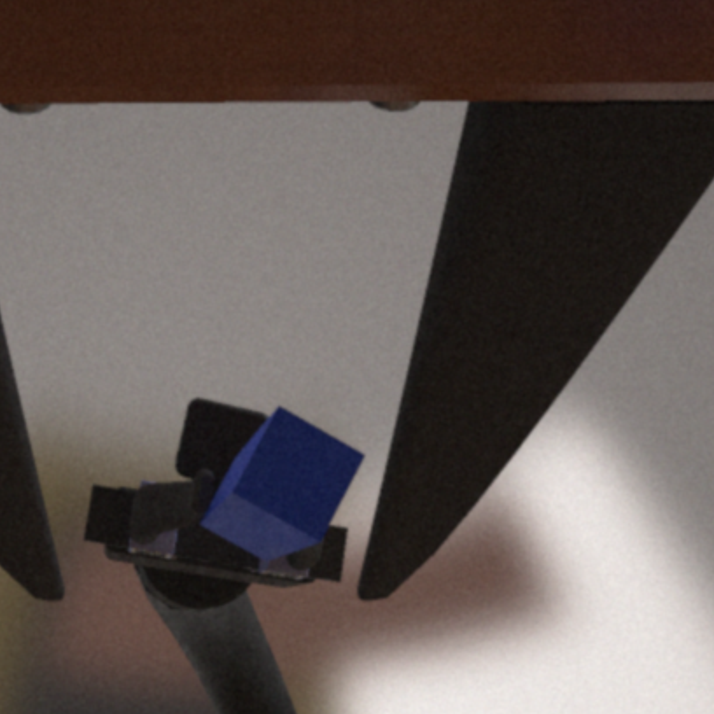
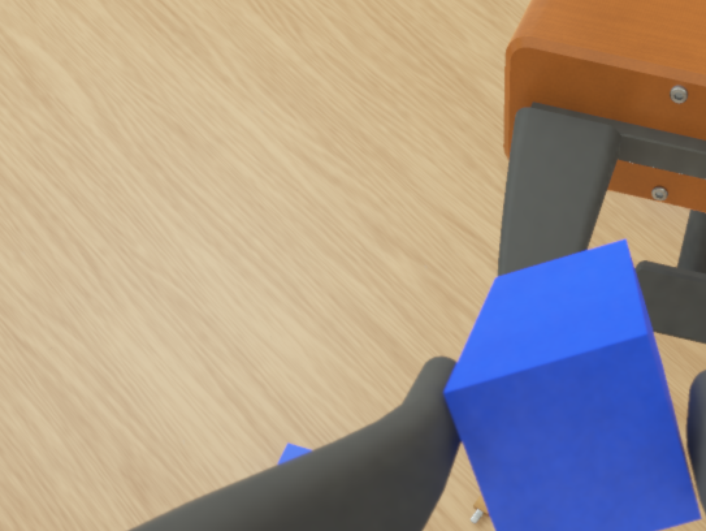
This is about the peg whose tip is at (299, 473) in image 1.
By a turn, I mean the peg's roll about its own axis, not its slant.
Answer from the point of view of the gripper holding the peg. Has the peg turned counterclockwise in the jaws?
Yes

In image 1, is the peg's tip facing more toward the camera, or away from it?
Toward
